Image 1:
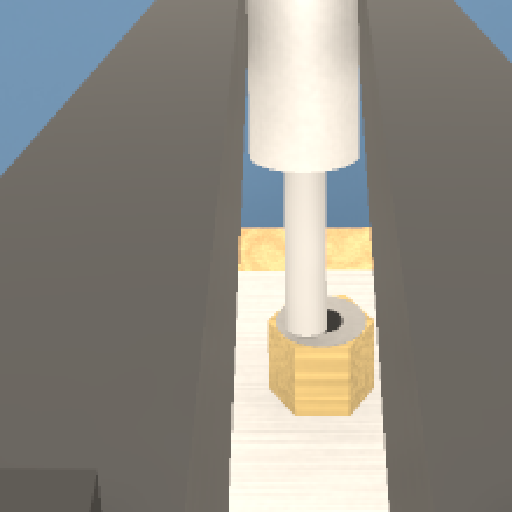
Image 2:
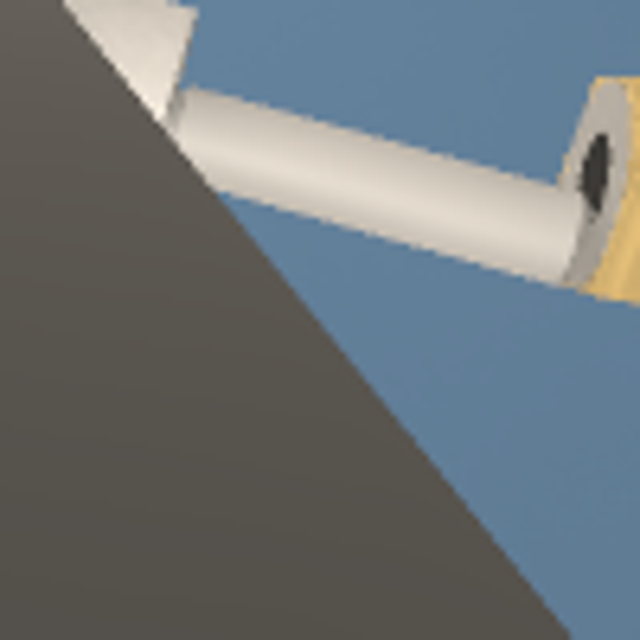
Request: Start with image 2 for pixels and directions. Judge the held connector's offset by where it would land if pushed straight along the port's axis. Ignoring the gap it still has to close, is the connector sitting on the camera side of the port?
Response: Yes
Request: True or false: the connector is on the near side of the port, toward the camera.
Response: True
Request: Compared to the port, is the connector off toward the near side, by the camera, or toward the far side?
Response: Toward the near side, 1.6 mm.
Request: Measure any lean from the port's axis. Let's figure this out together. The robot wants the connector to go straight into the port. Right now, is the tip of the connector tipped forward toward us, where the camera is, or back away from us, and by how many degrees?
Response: Forward toward us, 8 degrees.
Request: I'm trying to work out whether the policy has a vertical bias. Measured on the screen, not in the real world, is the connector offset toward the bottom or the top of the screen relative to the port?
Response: Bottom
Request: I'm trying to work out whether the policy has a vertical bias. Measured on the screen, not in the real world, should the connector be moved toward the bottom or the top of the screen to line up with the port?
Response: Top
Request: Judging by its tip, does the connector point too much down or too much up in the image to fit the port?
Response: down
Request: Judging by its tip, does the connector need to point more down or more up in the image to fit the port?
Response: up
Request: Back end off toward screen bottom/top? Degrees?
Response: Toward screen top, 5°
